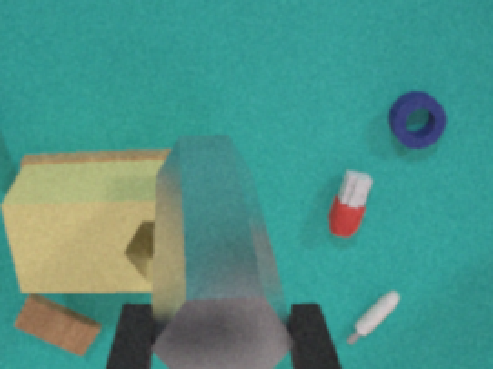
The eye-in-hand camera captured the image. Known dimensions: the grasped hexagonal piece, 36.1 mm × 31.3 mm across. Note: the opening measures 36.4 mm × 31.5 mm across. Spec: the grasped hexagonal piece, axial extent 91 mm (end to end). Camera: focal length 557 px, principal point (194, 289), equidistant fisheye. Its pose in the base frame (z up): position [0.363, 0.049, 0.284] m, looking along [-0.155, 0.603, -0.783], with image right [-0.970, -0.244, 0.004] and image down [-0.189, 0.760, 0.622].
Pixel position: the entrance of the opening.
(166, 252)

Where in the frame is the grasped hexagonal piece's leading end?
(204, 172)

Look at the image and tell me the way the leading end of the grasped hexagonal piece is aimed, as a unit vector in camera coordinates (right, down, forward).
[-0.04, -0.64, 0.77]

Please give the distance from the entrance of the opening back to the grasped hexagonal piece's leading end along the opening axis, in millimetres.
1.7 mm

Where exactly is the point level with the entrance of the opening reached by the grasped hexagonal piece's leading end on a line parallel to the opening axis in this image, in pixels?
(204, 170)

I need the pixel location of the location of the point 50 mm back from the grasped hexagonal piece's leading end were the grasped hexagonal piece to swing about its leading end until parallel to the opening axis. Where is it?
(207, 246)

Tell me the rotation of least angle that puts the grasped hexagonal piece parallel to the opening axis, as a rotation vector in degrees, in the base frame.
[0, 2, 0]

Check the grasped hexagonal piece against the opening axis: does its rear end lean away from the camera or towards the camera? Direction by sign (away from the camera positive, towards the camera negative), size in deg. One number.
1

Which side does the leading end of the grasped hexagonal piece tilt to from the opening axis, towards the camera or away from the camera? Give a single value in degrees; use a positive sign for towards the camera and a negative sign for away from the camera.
1

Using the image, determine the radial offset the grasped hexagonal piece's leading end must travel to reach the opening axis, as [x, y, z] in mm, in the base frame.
[5.6, 40.4, 0.0]

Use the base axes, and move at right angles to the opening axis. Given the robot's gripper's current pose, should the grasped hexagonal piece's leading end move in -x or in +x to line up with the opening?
+x

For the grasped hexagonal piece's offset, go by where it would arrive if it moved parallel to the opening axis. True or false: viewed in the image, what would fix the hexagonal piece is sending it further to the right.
False

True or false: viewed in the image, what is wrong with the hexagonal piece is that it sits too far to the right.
True

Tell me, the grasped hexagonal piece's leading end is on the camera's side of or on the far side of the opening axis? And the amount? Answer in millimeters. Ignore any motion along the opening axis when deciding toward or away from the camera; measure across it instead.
camera's side, 38.2 mm

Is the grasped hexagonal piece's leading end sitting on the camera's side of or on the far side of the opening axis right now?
camera's side

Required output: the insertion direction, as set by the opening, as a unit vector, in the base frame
[0.00, 0.00, -1.00]

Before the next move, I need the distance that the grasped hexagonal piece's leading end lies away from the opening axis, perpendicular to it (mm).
40.8 mm
